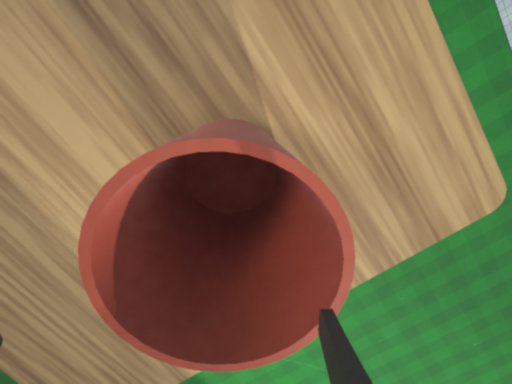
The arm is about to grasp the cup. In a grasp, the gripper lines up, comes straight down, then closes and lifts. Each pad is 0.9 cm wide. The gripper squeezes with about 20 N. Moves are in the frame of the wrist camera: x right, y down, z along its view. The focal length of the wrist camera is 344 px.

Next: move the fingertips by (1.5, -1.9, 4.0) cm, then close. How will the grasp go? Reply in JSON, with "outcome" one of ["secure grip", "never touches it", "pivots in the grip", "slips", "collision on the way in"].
{"outcome": "secure grip"}
